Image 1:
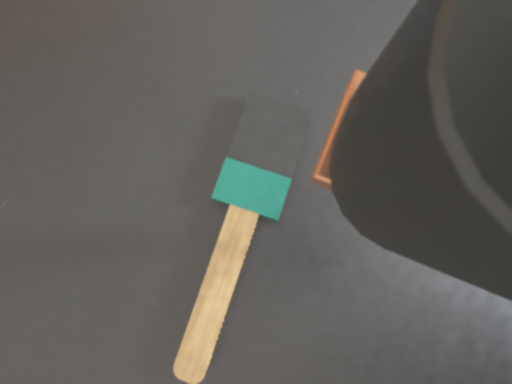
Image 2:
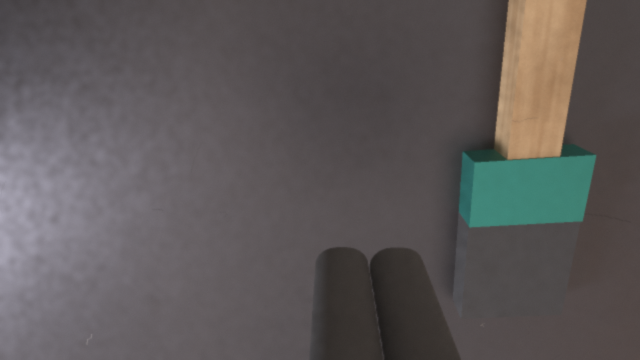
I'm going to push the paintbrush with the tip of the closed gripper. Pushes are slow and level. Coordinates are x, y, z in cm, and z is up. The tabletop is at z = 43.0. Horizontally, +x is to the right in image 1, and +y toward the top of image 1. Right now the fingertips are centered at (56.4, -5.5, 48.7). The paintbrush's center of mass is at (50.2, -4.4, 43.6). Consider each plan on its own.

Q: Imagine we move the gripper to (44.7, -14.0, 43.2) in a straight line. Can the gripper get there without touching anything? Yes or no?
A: No

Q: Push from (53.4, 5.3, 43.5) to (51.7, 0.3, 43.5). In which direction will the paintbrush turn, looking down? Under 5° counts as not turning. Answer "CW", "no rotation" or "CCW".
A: no rotation

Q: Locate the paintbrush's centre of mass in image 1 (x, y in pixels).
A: (245, 208)
